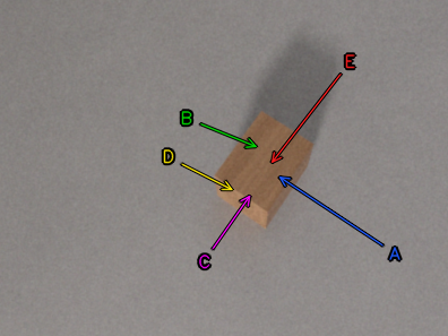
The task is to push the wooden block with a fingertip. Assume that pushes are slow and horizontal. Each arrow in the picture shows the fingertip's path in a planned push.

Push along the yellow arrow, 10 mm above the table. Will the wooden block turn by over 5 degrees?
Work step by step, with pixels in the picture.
The push goes from (181, 164) to (231, 189).
In the picture, it goes mostly right.
The center of mass is at (263, 170).
The push's line passes below the center of mass.
Pushing right, below the center of mass, turns it counterclockwise.
Answer: Yes.
